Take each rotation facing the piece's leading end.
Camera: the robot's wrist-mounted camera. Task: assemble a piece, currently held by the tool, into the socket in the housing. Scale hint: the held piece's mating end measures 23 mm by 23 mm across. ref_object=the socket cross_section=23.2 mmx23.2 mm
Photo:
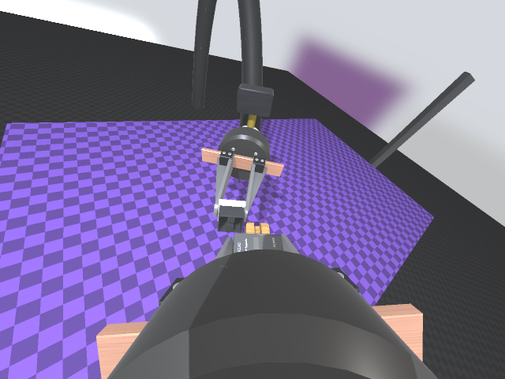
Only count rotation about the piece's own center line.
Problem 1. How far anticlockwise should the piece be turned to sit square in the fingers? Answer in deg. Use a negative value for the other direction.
-11
